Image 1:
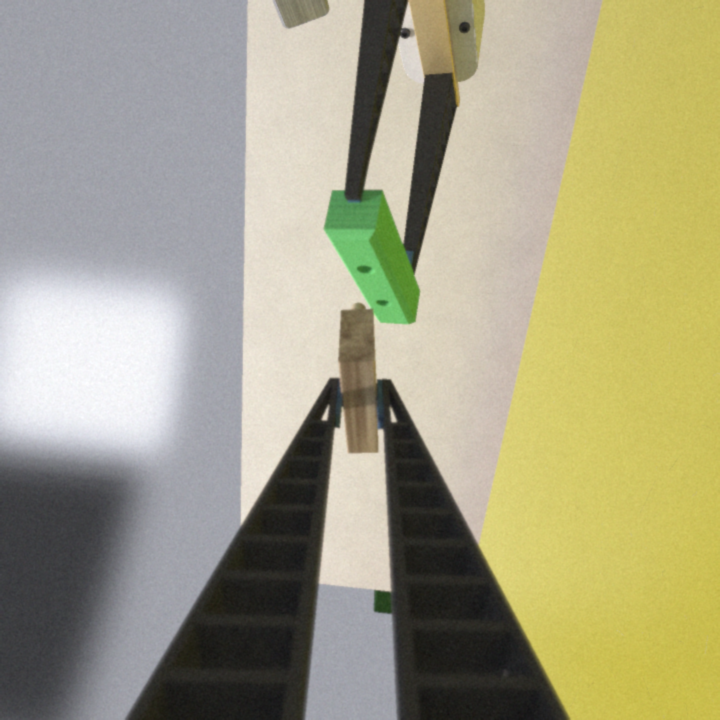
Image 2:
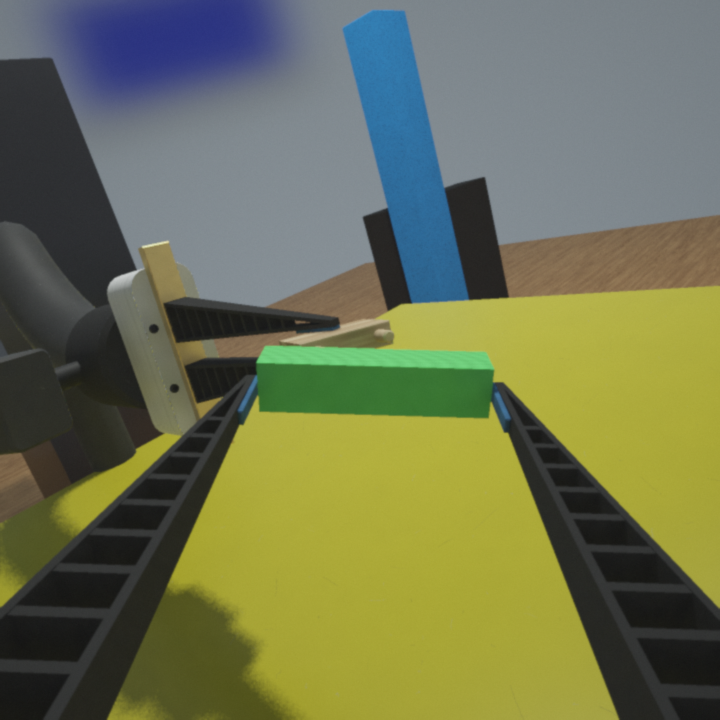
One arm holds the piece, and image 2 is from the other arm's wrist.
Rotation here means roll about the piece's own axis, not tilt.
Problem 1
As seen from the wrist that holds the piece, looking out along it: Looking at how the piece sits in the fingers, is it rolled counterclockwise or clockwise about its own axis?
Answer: counterclockwise
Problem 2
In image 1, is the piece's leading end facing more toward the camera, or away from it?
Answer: away
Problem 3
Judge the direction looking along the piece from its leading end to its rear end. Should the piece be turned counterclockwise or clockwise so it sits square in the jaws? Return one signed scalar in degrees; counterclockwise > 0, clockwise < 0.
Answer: 4
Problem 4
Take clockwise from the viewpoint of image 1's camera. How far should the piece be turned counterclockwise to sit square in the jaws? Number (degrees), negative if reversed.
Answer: -4
